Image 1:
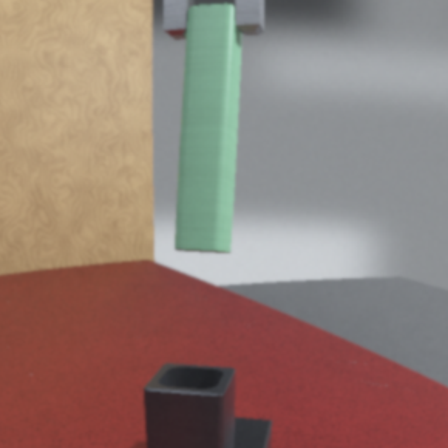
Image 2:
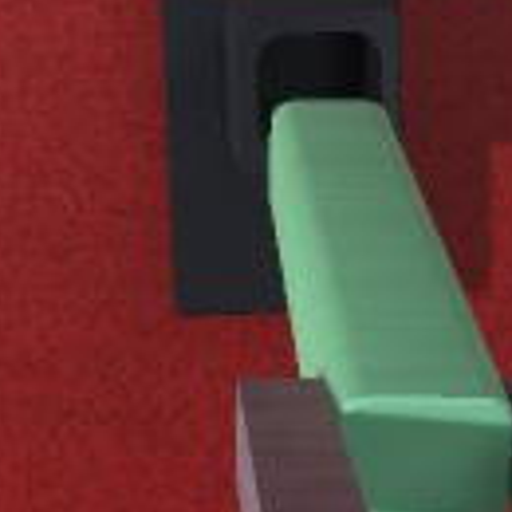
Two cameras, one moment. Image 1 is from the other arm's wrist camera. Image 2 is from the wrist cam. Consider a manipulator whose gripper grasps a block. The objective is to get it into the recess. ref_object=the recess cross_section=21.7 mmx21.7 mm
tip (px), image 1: (203, 251)
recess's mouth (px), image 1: (191, 377)
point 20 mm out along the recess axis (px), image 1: (190, 323)
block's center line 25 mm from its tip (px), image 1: (206, 180)
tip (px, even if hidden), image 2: (327, 155)
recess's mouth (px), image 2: (319, 94)
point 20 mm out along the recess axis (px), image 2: (334, 114)
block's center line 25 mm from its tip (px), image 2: (346, 220)
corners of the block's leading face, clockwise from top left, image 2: (275, 103), (385, 103), (378, 206), (271, 205)
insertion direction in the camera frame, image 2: [0.00, -0.25, 0.97]
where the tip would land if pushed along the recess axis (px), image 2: (295, 103)
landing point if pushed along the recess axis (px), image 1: (203, 376)

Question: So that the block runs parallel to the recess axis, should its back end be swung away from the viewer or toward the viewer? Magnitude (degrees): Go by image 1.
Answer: 8° toward

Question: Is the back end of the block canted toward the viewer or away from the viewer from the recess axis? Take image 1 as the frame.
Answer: away

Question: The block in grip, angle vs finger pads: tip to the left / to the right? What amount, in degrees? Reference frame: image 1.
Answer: 1° left

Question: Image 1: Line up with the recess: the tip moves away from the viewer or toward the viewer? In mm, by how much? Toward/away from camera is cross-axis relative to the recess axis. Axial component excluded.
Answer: 0.5 mm toward

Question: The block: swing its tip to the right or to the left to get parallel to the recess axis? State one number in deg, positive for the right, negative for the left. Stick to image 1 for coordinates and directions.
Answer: 3

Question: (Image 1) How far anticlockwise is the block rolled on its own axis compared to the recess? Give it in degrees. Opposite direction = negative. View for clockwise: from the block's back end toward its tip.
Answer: -3

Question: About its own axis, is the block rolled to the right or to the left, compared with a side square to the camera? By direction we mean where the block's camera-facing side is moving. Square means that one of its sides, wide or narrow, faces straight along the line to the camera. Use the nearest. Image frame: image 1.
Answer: left

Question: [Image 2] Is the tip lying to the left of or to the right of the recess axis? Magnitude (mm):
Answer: 4.1 mm left

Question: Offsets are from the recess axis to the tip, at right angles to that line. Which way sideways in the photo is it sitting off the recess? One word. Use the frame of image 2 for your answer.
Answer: left
